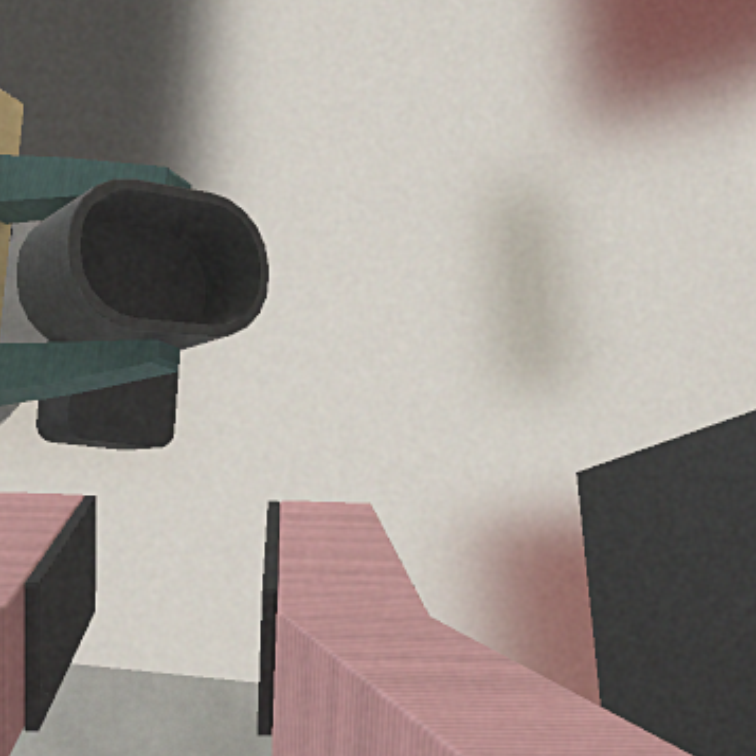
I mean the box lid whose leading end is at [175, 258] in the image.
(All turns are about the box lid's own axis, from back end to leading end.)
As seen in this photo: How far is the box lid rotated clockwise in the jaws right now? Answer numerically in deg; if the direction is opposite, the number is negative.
-5
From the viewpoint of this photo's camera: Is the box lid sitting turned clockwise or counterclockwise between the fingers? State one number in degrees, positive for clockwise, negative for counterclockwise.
-5
